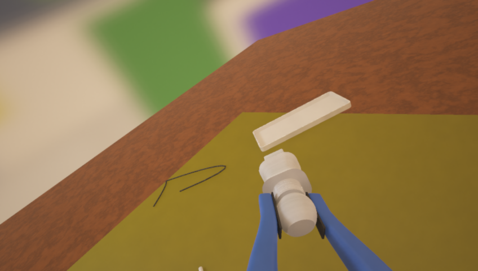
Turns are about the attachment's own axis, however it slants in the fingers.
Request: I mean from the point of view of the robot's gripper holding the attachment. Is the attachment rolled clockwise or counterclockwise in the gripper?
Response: counterclockwise
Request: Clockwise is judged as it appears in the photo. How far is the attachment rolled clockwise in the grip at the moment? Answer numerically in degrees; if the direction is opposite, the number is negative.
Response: -26.8
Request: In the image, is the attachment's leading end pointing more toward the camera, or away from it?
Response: away
